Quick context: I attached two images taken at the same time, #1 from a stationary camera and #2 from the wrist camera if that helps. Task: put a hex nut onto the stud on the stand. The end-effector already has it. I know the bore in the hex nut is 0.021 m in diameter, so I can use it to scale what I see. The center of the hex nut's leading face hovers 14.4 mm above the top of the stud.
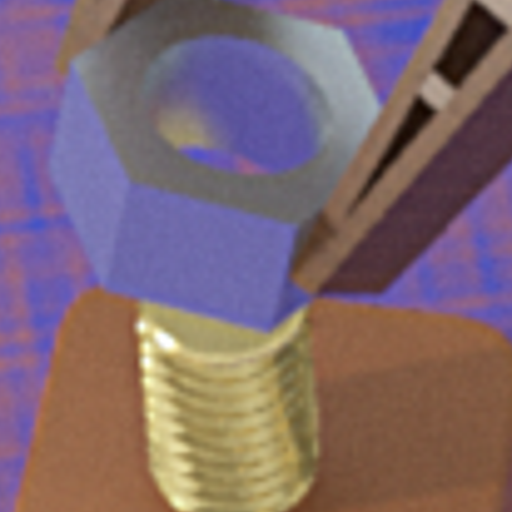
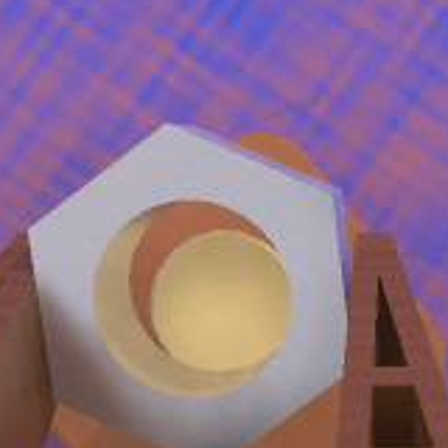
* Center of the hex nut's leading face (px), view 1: (210,214)
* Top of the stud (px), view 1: (223,293)
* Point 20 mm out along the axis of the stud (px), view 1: (215,177)
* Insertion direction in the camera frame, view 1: [-0.06, 0.51, 0.86]
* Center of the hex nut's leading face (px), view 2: (217,283)
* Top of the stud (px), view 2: (224,304)
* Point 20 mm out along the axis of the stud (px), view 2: (212,286)
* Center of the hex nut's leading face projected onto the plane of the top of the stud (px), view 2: (225,296)
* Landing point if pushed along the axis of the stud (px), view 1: (216,297)
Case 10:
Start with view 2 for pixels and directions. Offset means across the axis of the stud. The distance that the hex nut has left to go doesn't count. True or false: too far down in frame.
False
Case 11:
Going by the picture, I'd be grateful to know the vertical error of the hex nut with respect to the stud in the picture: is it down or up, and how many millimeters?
Up, 1.0 mm
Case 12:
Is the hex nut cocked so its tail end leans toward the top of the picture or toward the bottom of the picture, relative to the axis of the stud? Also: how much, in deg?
Down, 13 degrees
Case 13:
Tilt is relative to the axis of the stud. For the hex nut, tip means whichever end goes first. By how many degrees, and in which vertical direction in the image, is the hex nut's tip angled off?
13° up
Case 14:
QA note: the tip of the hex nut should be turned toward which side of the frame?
Left
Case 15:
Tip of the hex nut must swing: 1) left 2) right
1
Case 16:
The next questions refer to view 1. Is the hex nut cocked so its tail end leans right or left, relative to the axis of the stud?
Right
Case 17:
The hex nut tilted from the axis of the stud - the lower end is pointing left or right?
Left
